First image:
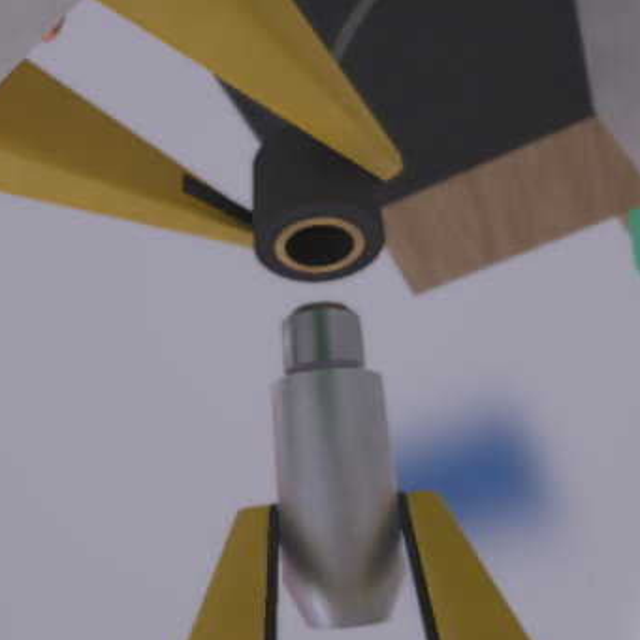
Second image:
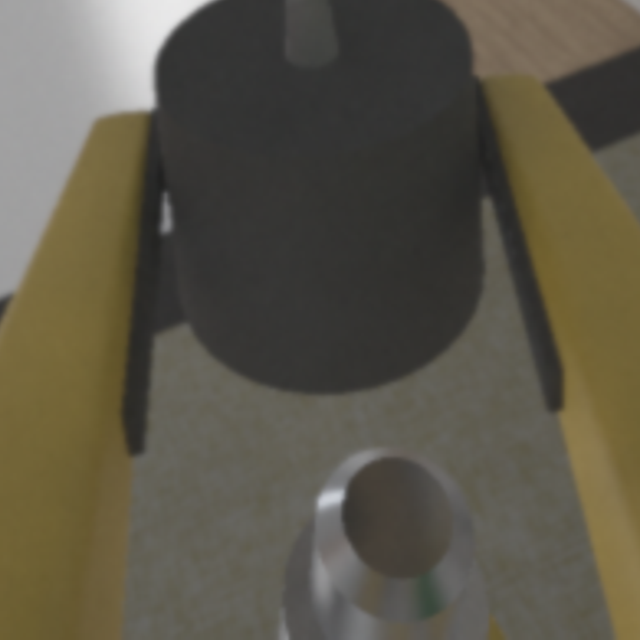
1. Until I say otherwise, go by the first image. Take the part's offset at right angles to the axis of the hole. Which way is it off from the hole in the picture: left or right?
Left
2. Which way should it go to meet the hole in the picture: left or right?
Right
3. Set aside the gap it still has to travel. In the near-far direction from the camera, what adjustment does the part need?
Move it farther from the camera.
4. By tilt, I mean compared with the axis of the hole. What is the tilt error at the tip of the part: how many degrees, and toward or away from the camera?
13° toward the camera
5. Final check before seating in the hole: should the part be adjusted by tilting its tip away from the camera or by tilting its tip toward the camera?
It should be adjusted by tilting its tip 13° away from the camera.
